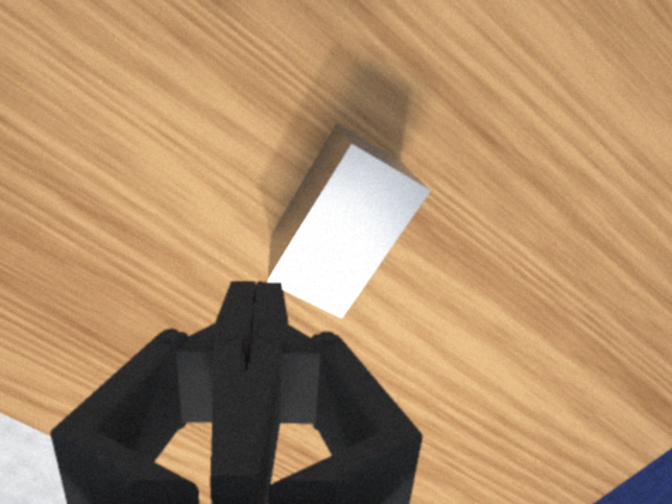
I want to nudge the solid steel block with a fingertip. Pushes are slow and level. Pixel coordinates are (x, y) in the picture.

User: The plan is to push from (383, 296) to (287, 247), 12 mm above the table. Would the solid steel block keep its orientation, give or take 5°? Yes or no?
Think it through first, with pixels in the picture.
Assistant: In the picture, it goes mostly left.
The center of mass is at (339, 216). Projected to the push's height, it's at (335, 204).
The push's line passes below the center of mass.
Pushing left, below the center of mass, turns it clockwise.
Answer: No
